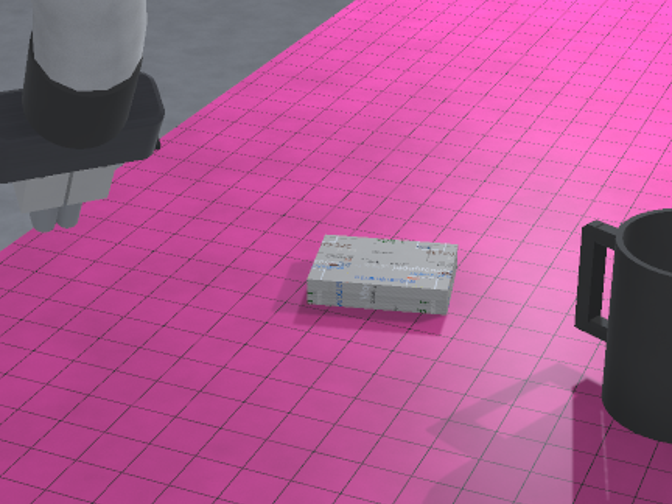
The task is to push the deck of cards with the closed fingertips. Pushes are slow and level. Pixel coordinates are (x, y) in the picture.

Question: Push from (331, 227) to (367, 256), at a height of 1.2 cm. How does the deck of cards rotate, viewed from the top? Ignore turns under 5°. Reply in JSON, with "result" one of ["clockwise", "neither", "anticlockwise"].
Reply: {"result": "anticlockwise"}
